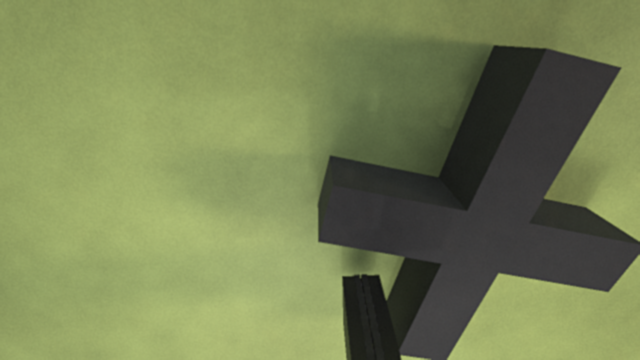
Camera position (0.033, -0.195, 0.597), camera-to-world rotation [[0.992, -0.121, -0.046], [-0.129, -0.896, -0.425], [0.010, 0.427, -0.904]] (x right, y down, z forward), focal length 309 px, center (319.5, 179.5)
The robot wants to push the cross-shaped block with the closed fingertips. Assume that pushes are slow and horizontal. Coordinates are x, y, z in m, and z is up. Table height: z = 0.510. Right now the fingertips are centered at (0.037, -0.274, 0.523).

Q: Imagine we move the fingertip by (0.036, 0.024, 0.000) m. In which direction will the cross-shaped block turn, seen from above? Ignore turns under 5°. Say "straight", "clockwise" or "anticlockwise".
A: straight

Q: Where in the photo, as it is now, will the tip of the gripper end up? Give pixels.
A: (480, 224)

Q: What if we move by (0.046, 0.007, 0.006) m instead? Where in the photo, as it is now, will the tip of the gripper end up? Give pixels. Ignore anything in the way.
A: (519, 280)

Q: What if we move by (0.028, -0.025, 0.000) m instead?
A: (444, 342)

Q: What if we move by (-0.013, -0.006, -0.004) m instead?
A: (323, 306)

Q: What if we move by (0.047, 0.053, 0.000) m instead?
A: (536, 119)
